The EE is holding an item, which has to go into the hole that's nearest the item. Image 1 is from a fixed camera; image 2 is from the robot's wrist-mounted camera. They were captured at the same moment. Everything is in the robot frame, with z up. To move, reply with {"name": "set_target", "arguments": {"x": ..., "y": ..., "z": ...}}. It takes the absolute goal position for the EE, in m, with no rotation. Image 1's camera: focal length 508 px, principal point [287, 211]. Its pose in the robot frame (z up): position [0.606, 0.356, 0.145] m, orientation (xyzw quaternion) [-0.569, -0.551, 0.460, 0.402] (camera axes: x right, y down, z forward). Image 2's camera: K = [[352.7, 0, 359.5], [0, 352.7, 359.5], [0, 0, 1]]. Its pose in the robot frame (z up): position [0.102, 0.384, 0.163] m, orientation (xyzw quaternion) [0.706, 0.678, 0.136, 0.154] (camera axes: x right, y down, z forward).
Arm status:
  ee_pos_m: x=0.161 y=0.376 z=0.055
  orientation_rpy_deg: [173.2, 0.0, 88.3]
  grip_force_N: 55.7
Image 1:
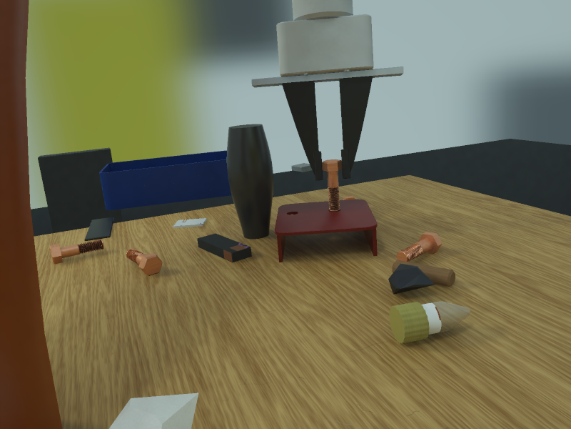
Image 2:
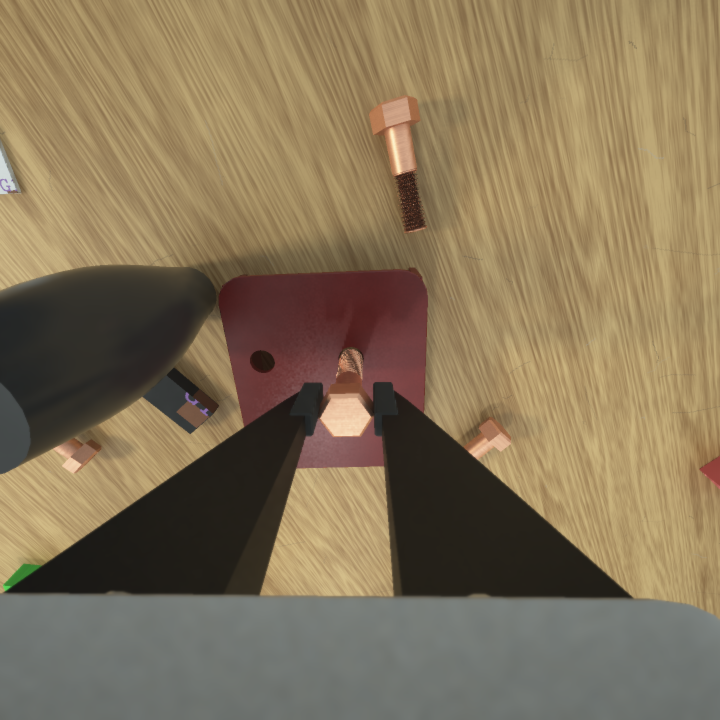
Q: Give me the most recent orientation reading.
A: [173.2, 0.0, 88.3]

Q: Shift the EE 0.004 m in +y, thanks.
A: {"name": "set_target", "arguments": {"x": 0.161, "y": 0.380, "z": 0.055}}
